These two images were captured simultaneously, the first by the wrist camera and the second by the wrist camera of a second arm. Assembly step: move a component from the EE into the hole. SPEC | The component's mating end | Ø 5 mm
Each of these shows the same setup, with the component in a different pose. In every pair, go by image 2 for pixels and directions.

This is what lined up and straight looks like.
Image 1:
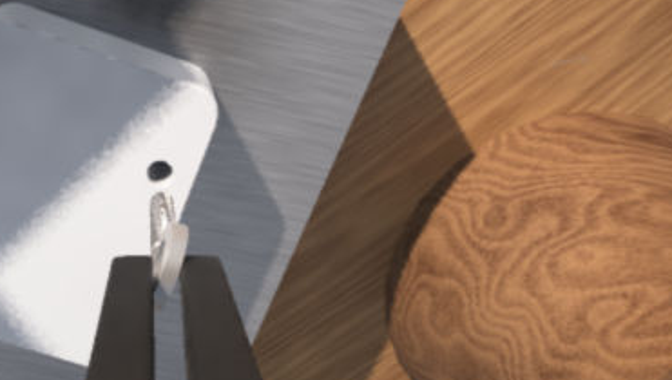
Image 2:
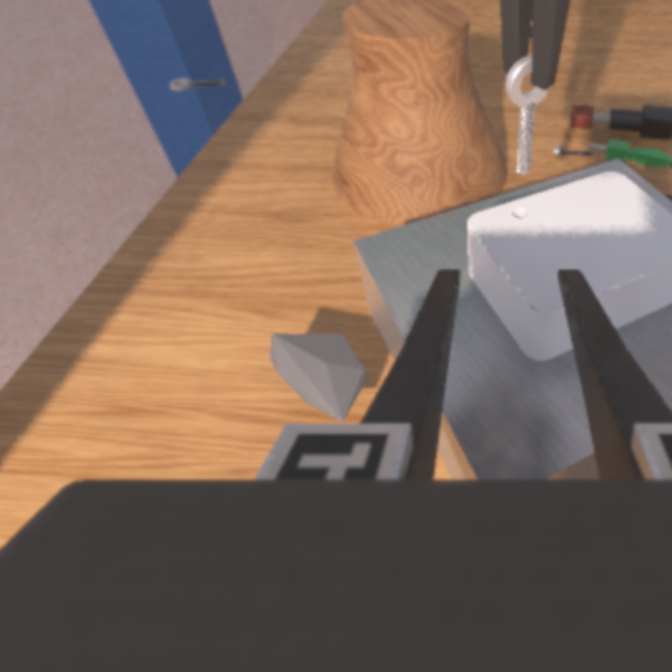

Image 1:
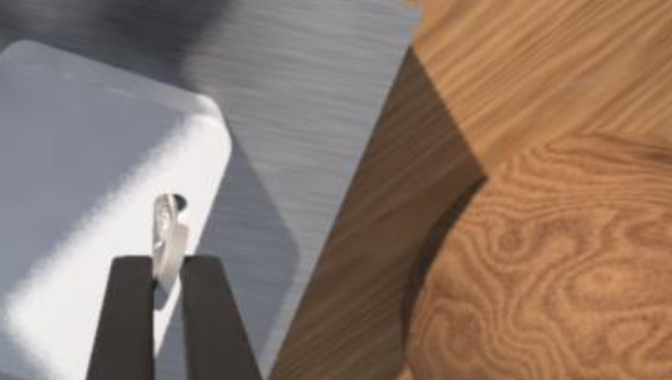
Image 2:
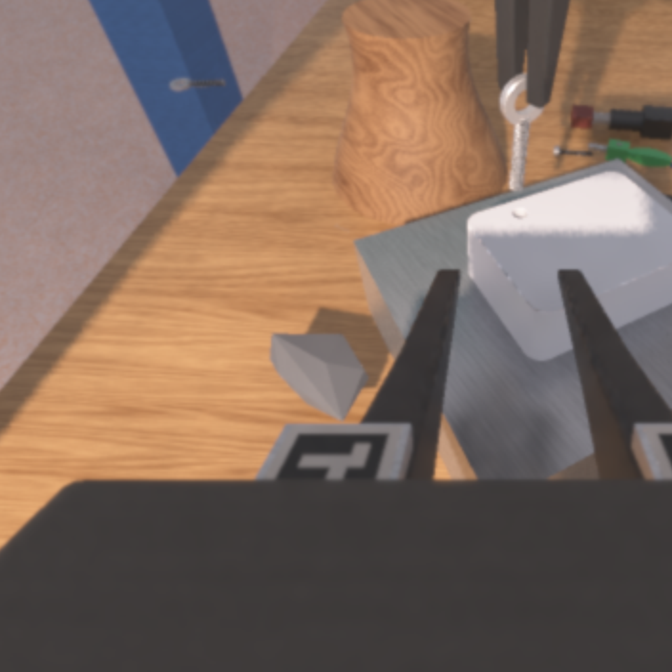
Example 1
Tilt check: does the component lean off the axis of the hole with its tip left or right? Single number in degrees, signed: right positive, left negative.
-1

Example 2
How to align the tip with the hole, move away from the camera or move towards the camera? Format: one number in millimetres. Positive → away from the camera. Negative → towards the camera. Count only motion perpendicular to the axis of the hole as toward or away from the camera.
6

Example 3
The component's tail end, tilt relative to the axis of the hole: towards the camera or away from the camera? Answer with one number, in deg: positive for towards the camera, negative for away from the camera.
0

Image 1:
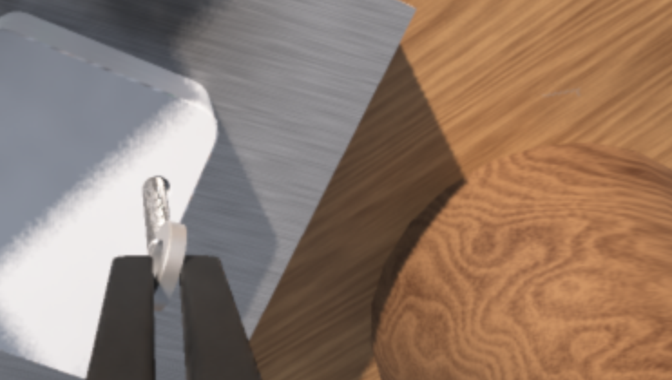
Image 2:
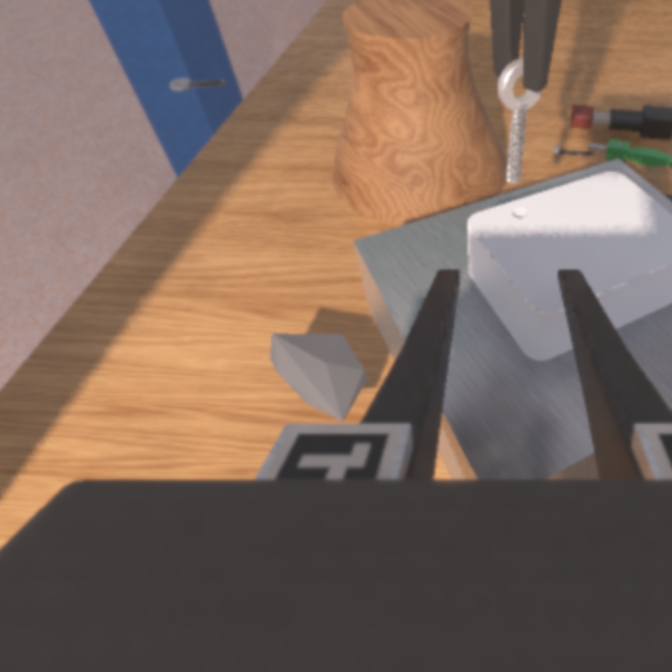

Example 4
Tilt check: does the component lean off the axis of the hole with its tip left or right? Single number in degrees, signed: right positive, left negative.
-2

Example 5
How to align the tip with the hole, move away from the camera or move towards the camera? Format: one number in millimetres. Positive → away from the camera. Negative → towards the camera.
6

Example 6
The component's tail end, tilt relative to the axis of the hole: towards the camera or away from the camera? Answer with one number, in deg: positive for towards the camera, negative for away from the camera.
-6

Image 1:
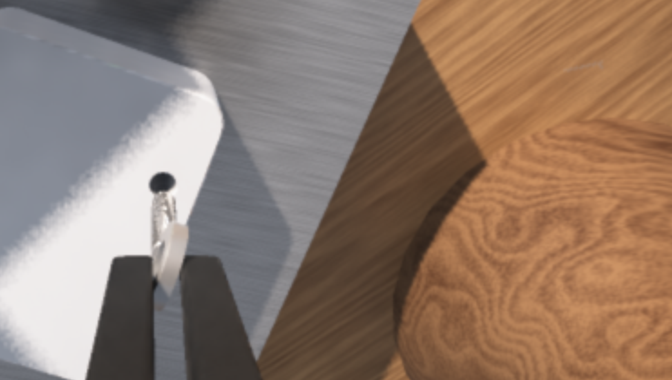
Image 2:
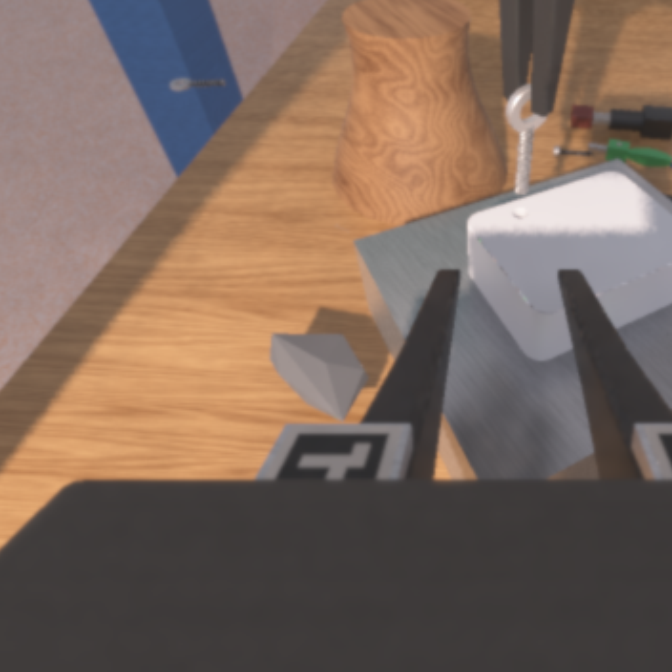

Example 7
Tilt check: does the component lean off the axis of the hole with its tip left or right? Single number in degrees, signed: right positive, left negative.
-1

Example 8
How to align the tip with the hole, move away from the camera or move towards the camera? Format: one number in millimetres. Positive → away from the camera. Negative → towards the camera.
0

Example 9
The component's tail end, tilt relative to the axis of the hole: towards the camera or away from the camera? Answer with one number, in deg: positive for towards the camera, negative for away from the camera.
0
